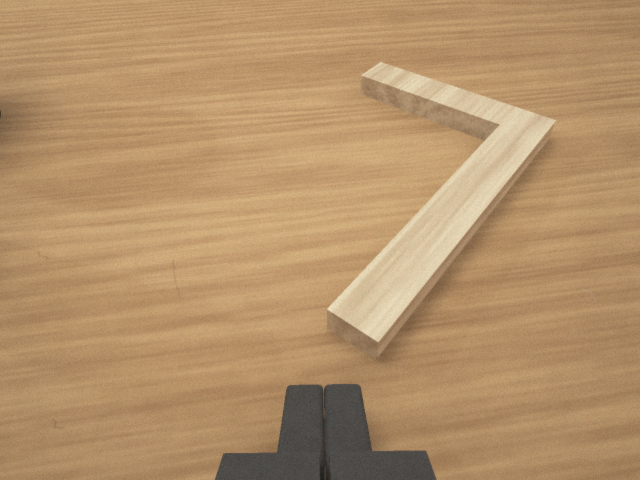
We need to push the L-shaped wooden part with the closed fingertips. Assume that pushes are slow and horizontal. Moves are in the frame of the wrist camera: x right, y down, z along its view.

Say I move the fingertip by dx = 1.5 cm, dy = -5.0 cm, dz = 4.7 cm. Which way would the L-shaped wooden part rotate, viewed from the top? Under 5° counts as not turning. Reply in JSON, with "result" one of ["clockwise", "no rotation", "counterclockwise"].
{"result": "clockwise"}

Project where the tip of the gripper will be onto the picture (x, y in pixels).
(359, 238)

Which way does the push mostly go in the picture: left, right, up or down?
up

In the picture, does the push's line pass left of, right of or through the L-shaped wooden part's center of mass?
Left of it

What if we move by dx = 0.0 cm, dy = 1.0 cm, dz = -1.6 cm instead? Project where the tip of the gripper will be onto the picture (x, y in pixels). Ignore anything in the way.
(324, 457)

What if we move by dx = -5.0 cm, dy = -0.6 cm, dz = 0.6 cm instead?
(169, 376)

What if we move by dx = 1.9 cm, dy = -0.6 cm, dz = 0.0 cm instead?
(384, 379)
